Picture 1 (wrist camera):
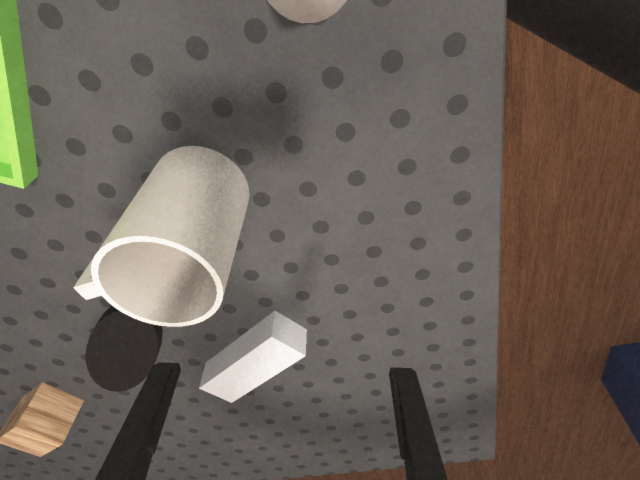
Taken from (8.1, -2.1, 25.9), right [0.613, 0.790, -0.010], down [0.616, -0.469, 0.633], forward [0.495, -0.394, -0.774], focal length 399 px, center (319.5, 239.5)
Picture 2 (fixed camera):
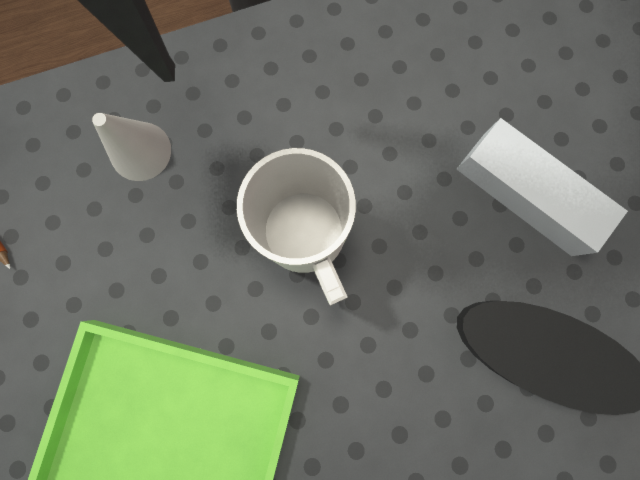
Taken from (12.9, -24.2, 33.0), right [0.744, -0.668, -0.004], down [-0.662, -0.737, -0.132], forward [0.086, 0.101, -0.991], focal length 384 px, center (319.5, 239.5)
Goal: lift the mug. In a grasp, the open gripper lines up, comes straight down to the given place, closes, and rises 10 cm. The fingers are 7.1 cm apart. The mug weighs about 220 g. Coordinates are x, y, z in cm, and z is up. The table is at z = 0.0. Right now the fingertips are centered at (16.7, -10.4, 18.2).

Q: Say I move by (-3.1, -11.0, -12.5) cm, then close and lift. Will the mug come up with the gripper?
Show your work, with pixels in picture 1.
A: Open fingertips: (86, 233) and (195, 236)
Their height above the table: 5.7 cm
Way in: clear.
The fingers overlap it by 4.5 cm from their tips.
Width at the pads: 0.3 cm
Once gripped, the pads press on it head-on.
Weight: about 220 g
Center of mass: (177, 227), 2.8 cm horizontally from the middle of where it's gripped
The pads can hold that.
Answer: Yes.

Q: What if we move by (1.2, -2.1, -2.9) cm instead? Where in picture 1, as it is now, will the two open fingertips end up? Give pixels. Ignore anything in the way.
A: (189, 336) and (353, 340)

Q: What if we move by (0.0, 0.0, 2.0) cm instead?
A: (161, 424) and (397, 429)

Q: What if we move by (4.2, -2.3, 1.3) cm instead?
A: (215, 465) and (398, 469)

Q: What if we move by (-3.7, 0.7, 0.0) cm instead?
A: (96, 298) and (344, 303)

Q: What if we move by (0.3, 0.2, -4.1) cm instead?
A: (215, 282) and (384, 286)

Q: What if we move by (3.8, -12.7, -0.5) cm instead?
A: (82, 474) and (218, 477)

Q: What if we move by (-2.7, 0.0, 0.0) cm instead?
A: (110, 324) and (342, 329)

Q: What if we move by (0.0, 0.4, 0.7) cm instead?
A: (183, 379) and (403, 384)
